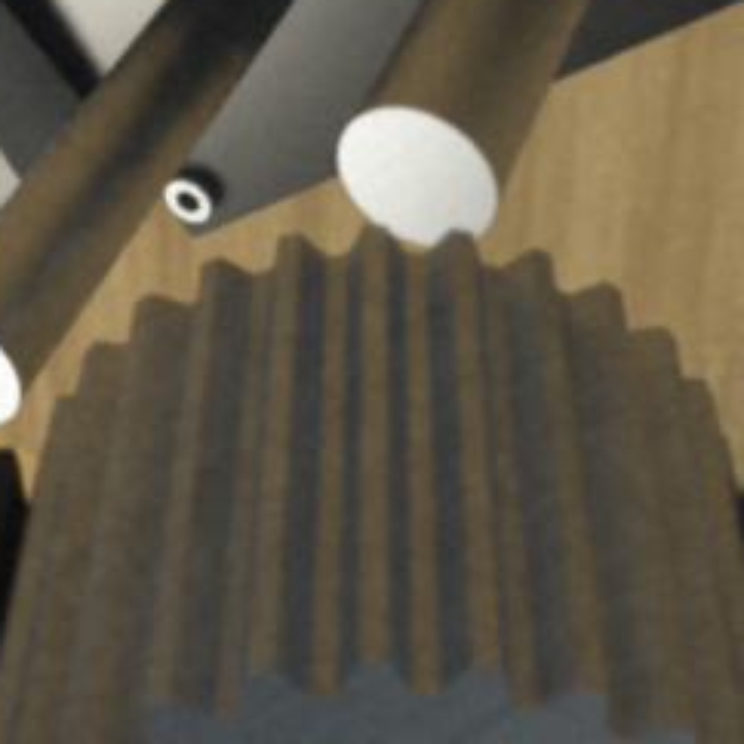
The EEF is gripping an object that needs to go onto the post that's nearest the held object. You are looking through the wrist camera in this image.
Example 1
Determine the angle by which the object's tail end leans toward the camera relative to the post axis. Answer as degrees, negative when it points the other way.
+8.5
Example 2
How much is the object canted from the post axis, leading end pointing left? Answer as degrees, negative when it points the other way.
+19.4
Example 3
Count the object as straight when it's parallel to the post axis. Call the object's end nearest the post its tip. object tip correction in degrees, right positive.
19.4
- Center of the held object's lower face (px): (385, 497)
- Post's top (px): (416, 178)
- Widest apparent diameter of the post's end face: 170 px
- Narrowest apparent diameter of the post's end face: 120 px
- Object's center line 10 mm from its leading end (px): (385, 678)
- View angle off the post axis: 46.3°
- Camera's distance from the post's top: 12.0 cm
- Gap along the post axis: 22.1 mm
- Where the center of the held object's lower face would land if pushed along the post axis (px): (508, 209)
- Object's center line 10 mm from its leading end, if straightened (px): (311, 669)
